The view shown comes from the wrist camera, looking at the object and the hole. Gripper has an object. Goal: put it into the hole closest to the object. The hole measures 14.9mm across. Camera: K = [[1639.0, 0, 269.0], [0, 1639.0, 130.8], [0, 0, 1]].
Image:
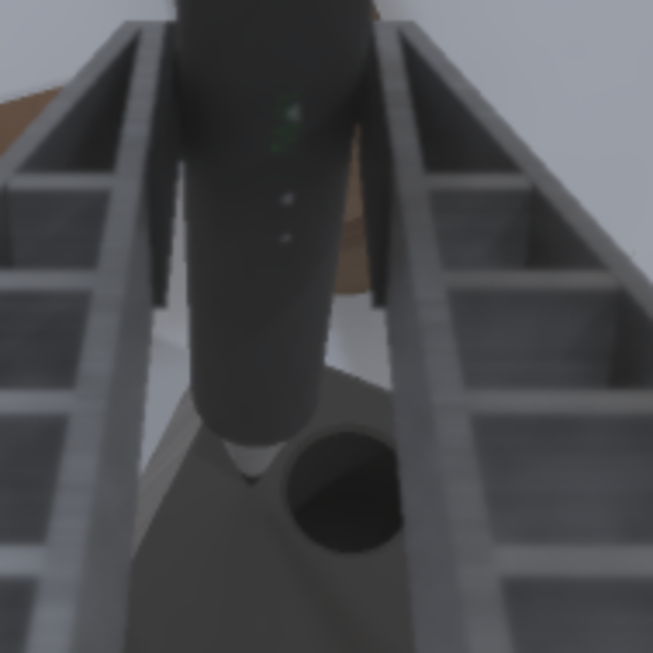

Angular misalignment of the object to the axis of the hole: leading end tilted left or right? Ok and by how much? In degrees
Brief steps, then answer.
Leading end at x=251, y=480
50 mm back along its center line: x=260, y=292
If it were straight, that would be at x=246, y=284
The difference has a component of 14.5 px right
At about 11.04 px/mm, that's 14.5 / 11.04 = 1.3 mm
Its top leans asin(1.3 / 50) = 1° that way, so its leading end points left
Final answer: left, 1 deg
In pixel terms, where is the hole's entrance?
x=349, y=489
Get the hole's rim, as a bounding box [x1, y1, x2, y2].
[286, 429, 413, 550]
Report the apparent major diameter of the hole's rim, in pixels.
127 px
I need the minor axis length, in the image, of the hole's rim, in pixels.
120 px
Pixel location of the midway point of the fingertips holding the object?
x=269, y=83
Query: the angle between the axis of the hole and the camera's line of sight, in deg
20 deg
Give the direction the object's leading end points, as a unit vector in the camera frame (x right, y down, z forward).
[-0.03, 0.52, 0.85]
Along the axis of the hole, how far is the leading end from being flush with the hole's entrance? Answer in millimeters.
2.3 mm
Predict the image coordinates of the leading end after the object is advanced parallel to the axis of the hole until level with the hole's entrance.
x=251, y=487
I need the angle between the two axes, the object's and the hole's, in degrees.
2 deg
